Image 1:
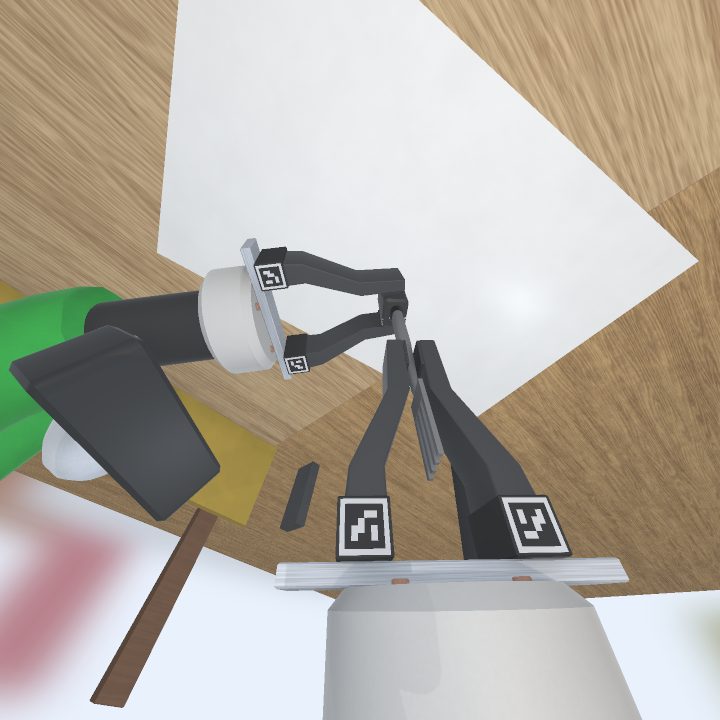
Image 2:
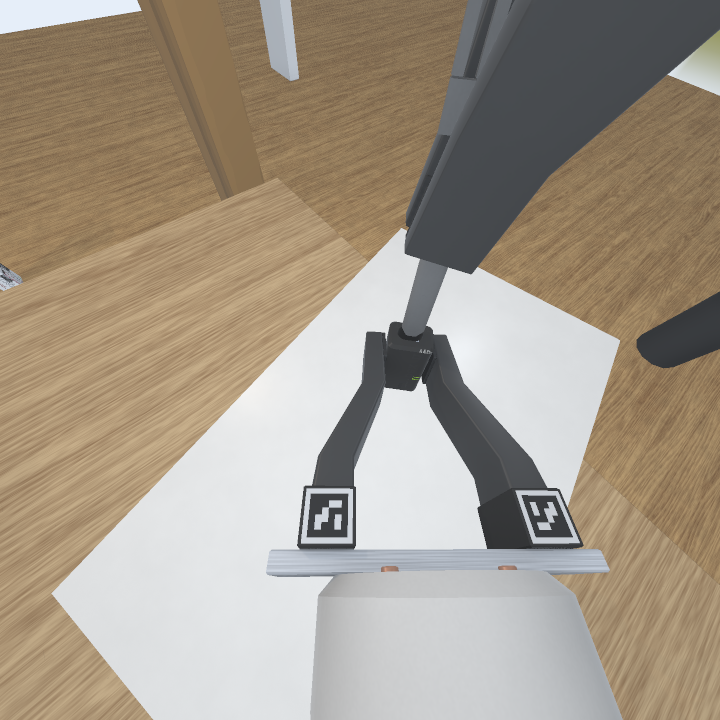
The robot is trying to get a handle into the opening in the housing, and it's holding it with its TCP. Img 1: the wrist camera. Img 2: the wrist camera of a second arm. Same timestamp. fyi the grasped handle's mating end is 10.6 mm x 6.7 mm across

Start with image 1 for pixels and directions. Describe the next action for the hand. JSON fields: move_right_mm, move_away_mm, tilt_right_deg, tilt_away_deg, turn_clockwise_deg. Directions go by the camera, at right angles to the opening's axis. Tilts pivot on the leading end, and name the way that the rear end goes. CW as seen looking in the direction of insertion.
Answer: {"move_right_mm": 0.0, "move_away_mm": -0.5, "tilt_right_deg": 0, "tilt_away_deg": 0, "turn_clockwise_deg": 0}
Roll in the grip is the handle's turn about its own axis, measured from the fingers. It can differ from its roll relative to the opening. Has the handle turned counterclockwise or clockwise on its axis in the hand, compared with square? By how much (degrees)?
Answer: Clockwise, 1°
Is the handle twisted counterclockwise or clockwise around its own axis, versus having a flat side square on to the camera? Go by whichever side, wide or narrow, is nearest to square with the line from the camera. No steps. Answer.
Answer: Clockwise
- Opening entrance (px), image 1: x=396, y=313
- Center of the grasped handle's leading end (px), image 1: x=396, y=314
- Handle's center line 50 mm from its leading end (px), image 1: x=407, y=359
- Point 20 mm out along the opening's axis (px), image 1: x=399, y=328
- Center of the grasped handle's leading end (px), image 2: x=411, y=332
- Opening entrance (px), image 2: x=410, y=333
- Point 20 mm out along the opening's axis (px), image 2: x=419, y=303
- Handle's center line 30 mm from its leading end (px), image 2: x=427, y=283
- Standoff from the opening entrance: 0 mm
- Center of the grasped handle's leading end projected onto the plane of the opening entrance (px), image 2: x=411, y=333
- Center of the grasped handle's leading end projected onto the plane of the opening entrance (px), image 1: x=396, y=314
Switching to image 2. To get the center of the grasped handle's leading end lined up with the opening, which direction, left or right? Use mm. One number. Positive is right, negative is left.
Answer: 0
